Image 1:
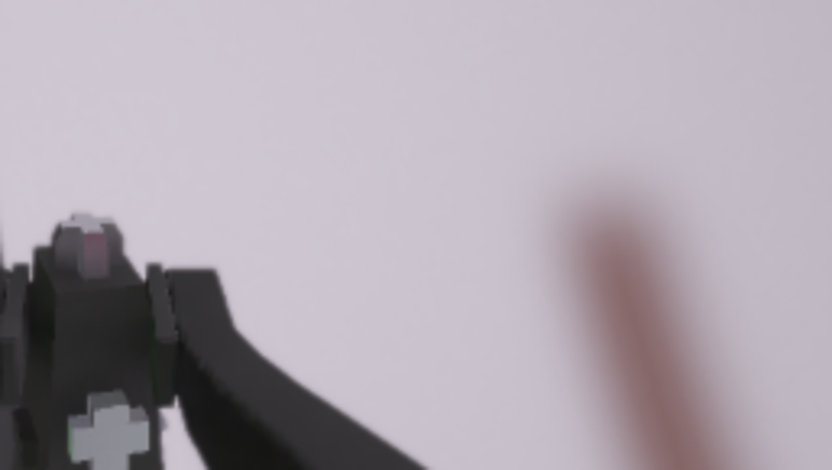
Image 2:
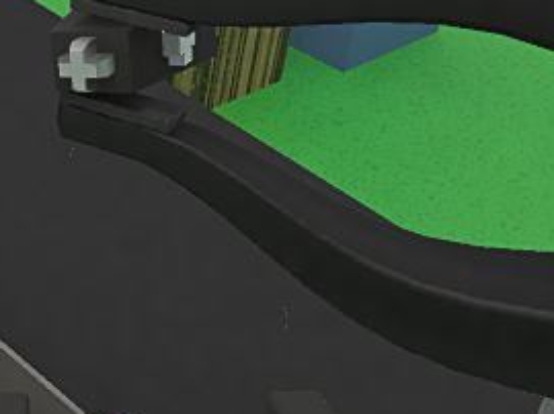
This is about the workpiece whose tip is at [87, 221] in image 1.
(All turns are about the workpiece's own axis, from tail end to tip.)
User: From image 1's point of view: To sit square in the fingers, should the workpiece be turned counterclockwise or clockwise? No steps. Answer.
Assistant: clockwise
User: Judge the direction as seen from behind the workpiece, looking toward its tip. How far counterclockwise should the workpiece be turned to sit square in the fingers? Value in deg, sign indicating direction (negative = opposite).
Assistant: 13.7
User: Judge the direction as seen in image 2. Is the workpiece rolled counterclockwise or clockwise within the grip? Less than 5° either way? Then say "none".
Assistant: counterclockwise
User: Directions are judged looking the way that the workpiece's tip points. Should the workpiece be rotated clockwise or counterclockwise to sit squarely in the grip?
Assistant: counterclockwise
